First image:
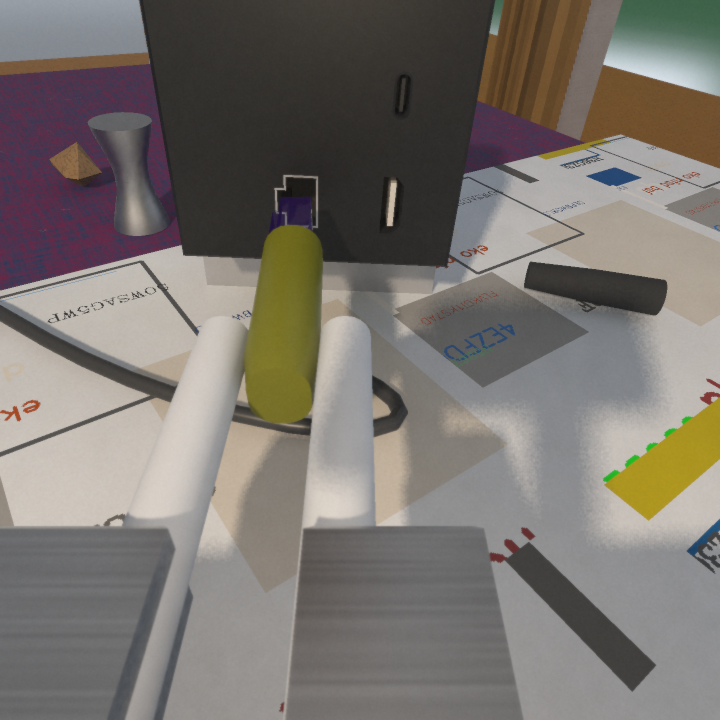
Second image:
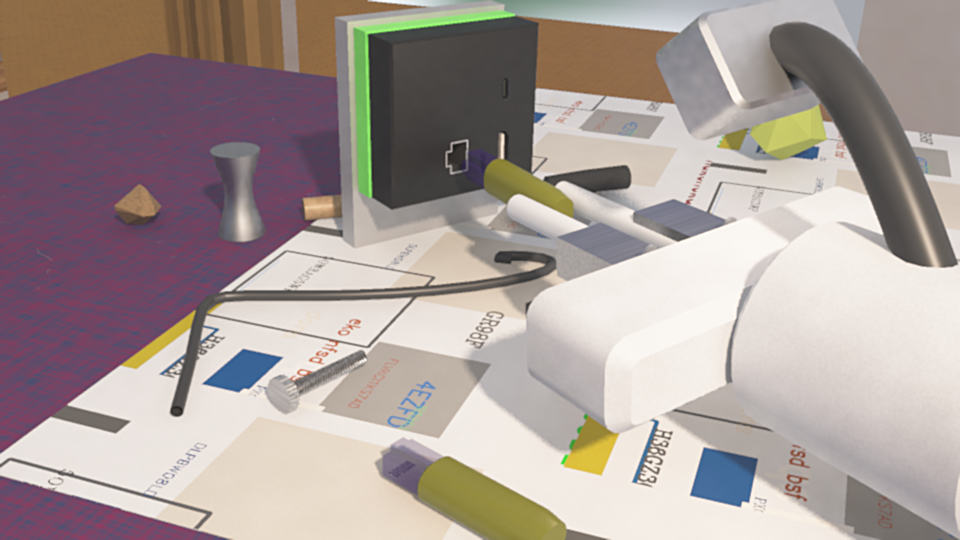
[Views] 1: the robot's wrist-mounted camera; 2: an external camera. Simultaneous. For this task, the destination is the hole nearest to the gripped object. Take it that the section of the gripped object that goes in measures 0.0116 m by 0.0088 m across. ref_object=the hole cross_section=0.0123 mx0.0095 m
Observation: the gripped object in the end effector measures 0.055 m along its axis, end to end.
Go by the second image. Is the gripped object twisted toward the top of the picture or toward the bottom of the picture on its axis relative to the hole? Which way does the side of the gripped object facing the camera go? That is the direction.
down

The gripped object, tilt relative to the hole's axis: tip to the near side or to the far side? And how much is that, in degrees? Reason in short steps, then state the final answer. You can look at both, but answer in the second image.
If it were straight, the gripped object would be seen about 39° from end-on
It's seen about 42° from end-on
Its tail end leans 42 - 39 = 3° to the far side, so its tip points to the near side
Answer: near side, 3 degrees

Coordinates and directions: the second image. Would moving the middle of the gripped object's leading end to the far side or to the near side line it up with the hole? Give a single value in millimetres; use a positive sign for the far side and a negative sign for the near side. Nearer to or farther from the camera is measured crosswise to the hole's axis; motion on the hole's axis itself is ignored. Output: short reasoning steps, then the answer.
The second image: tip at [473, 163], hole at [459, 156]
The first image: tip at [297, 219], hole at [301, 202]
Let g be the gap along the axis, d the offset away from the second image's camera, and s the offset downward in the second image
s ≈ -0.1 mm
In the second image it looks 6.1 mm out along the axis: 0.62 g + 0.78 d = 6.1
In the first image it looks -0.1 mm across the axis (right is positive): 0.93 d - 0.37 s = -0.1
Solving: g = 10.0 mm, d = -0.1 mm
Answer: 0.1
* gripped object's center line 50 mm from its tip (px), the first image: [281, 373]
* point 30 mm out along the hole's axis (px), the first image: [290, 265]
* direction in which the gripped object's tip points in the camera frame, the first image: [-0.03, -0.69, 0.73]
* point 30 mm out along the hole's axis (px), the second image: [502, 178]
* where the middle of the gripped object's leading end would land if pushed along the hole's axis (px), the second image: [459, 156]
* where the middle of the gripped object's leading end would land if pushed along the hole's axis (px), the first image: [301, 201]
